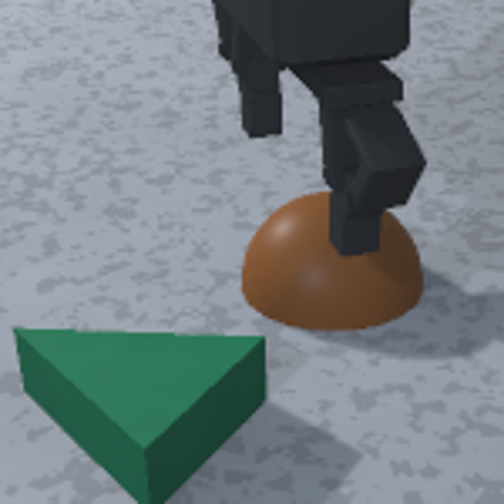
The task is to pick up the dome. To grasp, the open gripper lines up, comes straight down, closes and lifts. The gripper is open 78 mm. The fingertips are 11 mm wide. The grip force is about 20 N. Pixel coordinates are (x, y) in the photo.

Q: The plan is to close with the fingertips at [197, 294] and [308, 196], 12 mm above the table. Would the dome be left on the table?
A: Yes
